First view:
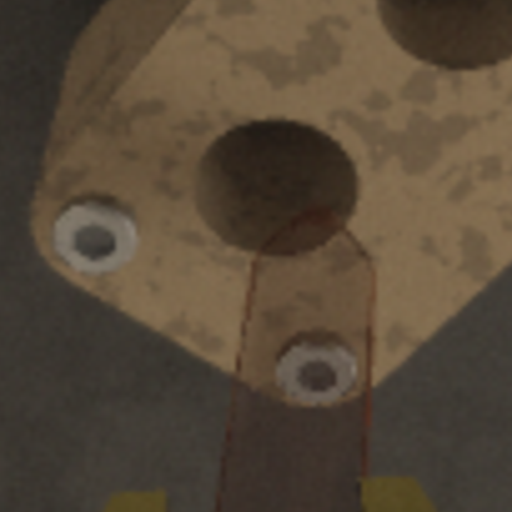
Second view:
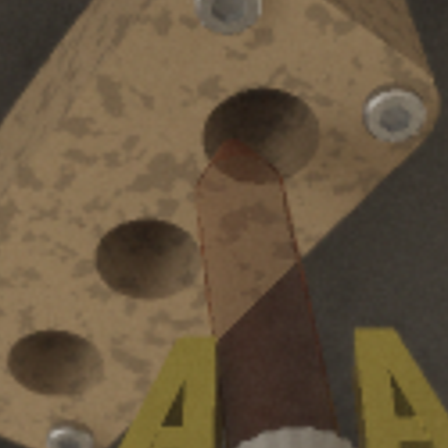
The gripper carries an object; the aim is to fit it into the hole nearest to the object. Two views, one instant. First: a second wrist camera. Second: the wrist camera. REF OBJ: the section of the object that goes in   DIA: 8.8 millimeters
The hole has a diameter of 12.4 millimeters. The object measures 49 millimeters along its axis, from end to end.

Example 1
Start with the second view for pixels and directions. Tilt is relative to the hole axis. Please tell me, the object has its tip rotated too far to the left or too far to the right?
Too far to the left.
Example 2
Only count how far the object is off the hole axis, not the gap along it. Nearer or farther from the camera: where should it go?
farther
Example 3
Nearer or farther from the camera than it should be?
nearer
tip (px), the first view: [318, 214]
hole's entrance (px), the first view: [275, 189]
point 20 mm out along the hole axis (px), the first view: [272, 360]
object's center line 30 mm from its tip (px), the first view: [291, 502]
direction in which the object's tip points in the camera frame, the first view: [0.07, -0.72, 0.69]
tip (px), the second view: [231, 146]
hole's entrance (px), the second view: [261, 137]
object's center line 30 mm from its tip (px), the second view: [267, 352]
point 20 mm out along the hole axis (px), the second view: [272, 259]
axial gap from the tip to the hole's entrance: 2 mm
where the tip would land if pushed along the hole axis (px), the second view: [231, 133]
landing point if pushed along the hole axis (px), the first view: [318, 196]
